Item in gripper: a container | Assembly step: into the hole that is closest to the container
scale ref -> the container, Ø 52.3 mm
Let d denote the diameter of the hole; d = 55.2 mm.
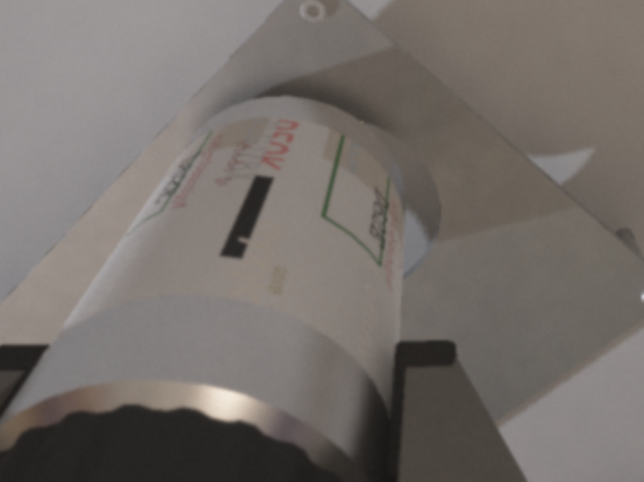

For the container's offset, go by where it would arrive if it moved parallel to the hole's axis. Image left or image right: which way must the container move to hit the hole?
Image right
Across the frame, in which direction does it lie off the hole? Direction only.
left
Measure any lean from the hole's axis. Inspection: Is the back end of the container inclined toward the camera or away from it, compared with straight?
The back end is inclined 2° toward the camera.
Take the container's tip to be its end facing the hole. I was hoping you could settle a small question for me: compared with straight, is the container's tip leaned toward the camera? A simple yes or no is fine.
No
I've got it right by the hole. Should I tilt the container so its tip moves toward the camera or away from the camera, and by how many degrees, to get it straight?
Tip toward the camera, 2°
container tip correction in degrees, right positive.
-2
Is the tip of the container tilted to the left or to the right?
The tip is tilted to the right.
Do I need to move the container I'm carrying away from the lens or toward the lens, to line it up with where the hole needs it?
I need to move it away from the lens.
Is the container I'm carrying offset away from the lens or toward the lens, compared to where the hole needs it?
It's offset toward the lens.
